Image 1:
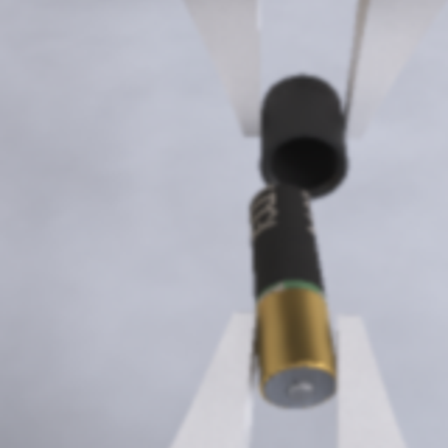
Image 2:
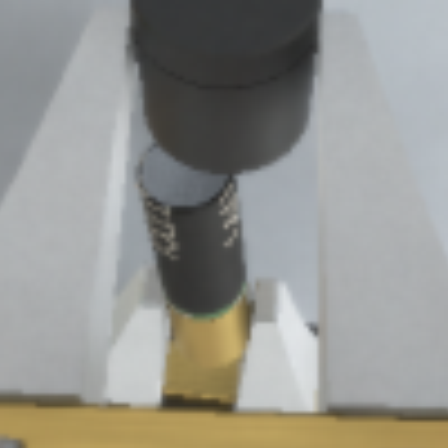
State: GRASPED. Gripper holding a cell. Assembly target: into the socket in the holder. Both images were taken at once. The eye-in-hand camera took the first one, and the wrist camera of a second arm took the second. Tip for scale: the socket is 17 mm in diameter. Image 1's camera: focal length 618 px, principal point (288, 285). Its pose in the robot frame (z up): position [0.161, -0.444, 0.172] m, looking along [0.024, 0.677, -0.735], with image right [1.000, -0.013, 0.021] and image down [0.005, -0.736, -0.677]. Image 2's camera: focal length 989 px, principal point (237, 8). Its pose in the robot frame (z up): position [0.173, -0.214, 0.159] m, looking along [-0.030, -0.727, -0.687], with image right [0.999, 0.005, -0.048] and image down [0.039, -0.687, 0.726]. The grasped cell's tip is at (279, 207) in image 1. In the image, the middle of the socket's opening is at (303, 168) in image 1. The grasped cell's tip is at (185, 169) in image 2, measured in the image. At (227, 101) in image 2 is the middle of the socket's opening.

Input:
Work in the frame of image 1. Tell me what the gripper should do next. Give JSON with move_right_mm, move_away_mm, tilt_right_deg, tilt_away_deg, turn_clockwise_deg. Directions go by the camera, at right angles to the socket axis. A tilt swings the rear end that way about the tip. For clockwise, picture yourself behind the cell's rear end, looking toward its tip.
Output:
{"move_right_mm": 6.0, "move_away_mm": 1.6, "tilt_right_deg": -4, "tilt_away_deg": 4, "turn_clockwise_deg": 0}
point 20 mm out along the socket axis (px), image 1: (306, 225)
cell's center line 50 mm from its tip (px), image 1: (300, 388)
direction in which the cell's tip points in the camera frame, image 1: [-0.08, -0.73, 0.68]
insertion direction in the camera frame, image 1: [-0.01, -0.77, 0.63]
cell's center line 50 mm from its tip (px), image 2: (212, 329)
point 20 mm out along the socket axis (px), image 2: (228, 178)
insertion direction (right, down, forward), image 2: [0.00, -0.64, -0.77]
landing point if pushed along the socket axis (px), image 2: (180, 108)
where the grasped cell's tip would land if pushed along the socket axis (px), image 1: (279, 163)
